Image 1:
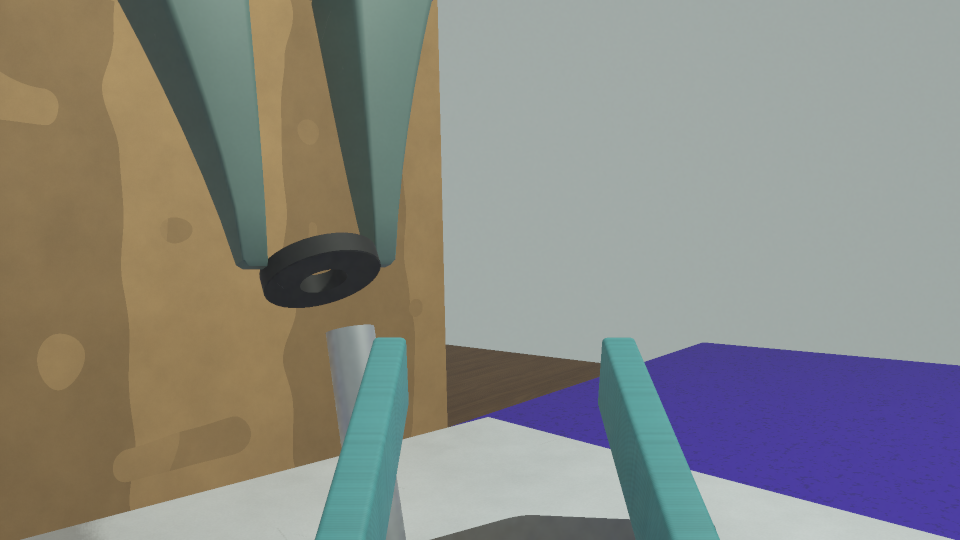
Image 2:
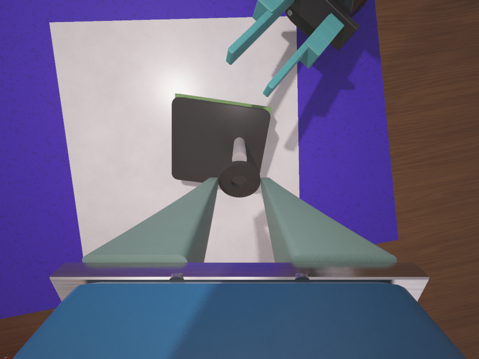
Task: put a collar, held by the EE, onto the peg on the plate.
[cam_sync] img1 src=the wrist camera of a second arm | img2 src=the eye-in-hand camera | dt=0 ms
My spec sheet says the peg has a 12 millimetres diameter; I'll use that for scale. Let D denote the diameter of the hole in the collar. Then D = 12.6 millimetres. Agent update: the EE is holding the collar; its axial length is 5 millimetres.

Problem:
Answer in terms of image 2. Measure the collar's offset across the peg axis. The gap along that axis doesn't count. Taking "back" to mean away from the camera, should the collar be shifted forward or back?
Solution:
forward

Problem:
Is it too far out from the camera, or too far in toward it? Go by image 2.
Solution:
Too far out from the camera, 10 mm.

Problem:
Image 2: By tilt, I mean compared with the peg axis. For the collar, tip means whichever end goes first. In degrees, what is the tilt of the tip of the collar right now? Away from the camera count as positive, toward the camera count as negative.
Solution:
-15°
